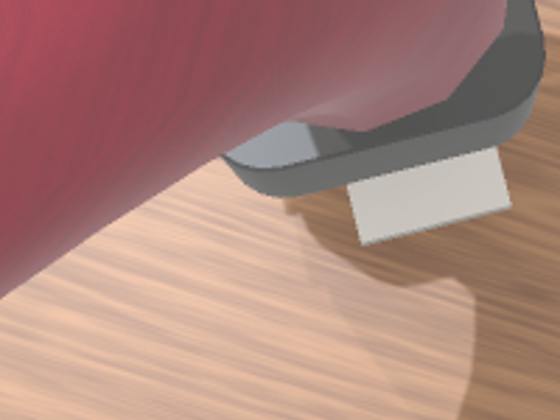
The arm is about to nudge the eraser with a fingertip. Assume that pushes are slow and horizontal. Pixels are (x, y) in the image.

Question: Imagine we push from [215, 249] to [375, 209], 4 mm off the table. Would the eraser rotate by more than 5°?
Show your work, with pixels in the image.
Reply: In the image, it goes mostly right.
The center of mass is at [428, 196].
The push's line passes through the center of mass.
Pushing right, through the center of mass, slides it with almost no turn.
Answer: No.
